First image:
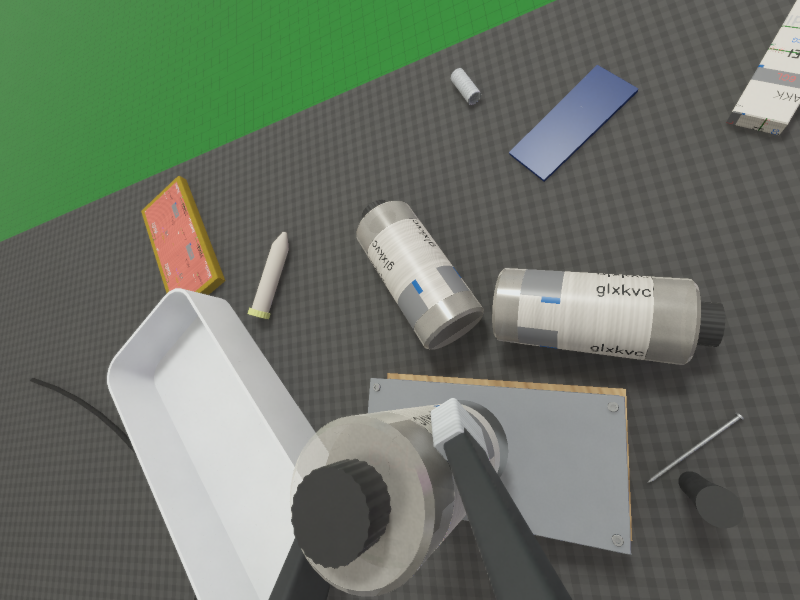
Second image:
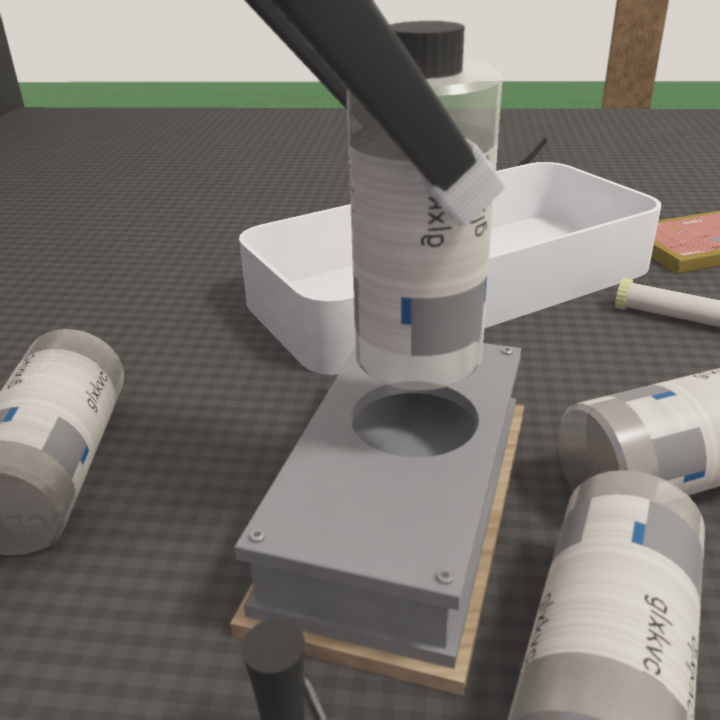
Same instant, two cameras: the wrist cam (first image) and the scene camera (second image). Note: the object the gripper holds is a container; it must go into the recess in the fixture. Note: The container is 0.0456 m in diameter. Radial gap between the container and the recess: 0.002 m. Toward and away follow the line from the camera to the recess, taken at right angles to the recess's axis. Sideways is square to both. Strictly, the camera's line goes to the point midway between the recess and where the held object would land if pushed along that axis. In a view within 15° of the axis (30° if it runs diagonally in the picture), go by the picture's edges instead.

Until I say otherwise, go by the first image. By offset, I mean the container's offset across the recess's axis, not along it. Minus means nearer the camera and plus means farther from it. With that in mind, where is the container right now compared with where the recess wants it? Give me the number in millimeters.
-3.4 mm

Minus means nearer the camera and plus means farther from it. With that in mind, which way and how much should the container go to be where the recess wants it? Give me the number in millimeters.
+3.4 mm

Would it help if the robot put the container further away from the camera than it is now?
Yes
